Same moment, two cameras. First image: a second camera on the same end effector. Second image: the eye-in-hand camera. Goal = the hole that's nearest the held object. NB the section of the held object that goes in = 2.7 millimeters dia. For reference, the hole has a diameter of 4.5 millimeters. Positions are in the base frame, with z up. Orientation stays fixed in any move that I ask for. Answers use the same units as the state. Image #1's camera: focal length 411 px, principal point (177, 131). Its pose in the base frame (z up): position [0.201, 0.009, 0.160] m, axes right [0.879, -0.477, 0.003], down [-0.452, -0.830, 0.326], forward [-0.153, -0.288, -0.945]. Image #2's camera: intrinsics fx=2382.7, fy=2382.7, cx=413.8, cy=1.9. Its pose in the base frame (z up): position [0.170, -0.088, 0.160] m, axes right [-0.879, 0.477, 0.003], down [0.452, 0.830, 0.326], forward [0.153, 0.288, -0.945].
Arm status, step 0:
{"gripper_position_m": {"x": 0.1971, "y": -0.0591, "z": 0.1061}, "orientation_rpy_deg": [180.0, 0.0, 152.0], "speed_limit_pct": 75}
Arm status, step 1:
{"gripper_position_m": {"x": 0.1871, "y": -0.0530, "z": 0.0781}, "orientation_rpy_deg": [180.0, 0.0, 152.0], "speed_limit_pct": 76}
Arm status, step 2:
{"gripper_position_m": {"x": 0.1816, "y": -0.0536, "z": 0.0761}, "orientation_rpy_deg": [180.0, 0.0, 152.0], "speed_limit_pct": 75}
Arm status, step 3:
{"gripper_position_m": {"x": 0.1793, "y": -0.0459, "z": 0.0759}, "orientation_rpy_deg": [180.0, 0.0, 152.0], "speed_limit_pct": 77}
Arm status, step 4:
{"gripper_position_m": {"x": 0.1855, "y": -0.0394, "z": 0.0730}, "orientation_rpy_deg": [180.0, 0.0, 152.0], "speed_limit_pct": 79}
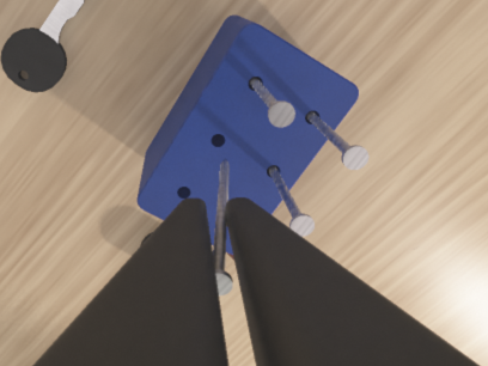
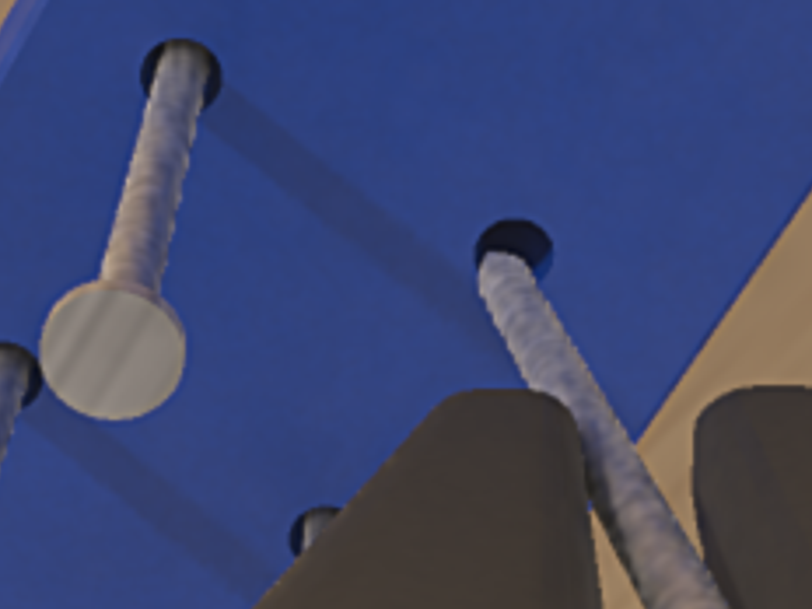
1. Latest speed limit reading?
79%
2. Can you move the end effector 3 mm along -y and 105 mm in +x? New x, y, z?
{"x": 0.2905, "y": -0.0424, "z": 0.0730}
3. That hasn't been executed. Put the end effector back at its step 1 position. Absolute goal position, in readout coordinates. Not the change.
{"x": 0.1871, "y": -0.0530, "z": 0.0781}
